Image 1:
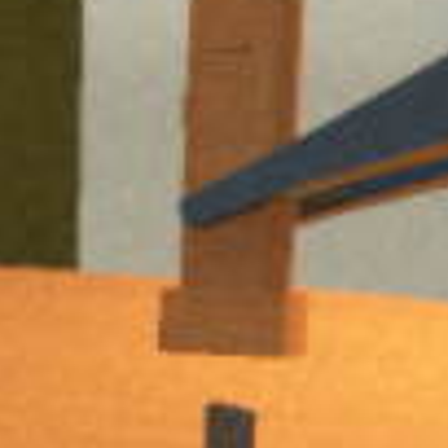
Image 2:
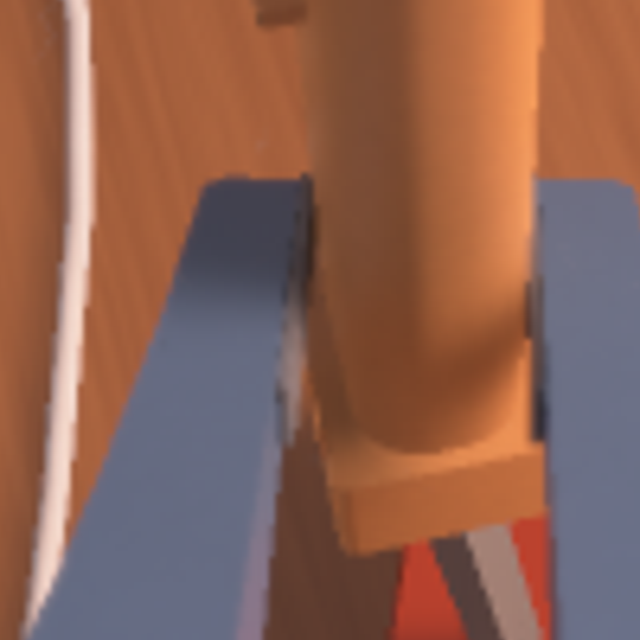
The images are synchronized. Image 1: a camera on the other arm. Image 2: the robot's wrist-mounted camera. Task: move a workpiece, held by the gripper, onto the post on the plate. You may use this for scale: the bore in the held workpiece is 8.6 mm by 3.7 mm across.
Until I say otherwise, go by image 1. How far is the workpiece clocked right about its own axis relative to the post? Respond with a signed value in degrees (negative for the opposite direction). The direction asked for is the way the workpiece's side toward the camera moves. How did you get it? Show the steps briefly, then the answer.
Across its leading end, its midline runs from (173, 350) to (294, 357)
Matched to the post, that would run from (185, 349) to (282, 357)
So it's rolled about 21° right
Final answer: 21
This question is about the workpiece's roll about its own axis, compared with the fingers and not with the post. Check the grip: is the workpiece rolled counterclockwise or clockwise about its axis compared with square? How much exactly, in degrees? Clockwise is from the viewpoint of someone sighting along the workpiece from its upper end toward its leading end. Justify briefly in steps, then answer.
Across its leading end, its midline runs from (173, 350) to (294, 357)
Square in the fingers, that would run from (180, 350) to (287, 357)
So it's rolled about 13° counterclockwise
Final answer: 13° counterclockwise
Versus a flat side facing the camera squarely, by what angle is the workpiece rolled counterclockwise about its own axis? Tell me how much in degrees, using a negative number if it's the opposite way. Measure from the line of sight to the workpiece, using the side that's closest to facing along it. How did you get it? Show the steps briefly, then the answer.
Across its leading end, its midline runs from (173, 350) to (294, 357)
Square to the camera, that would run from (169, 351) to (296, 356)
So it's rolled about 19° clockwise
Final answer: -19
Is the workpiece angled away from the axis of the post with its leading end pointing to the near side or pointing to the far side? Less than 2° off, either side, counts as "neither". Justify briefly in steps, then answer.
If it were straight, the workpiece would be seen about 79° from end-on
It's seen about 87° from end-on
Its upper end leans 87 - 79 = 8° to the far side, so its leading end points to the near side
Final answer: Near side
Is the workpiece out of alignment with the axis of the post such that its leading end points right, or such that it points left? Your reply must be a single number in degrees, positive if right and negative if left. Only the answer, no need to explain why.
0
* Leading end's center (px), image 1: (233, 353)
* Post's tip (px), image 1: (230, 404)
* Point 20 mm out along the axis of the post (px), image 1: (235, 279)
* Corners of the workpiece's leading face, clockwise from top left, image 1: (155, 351), (190, 348), (307, 355), (279, 359)
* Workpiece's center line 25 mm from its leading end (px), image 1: (239, 195)
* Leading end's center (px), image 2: (423, 405)
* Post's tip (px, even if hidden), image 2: (440, 448)
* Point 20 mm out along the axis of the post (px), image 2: (398, 330)
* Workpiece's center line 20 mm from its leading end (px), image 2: (418, 250)
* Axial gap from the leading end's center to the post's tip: 8.3 mm
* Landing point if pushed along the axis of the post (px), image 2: (439, 450)
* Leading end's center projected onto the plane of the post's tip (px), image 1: (231, 404)
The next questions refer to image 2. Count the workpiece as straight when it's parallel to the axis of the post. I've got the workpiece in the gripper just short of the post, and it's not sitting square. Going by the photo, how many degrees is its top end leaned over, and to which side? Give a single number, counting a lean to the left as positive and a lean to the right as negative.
-8°
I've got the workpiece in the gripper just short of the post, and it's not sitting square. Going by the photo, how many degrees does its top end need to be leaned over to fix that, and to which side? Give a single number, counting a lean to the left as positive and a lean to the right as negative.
8°
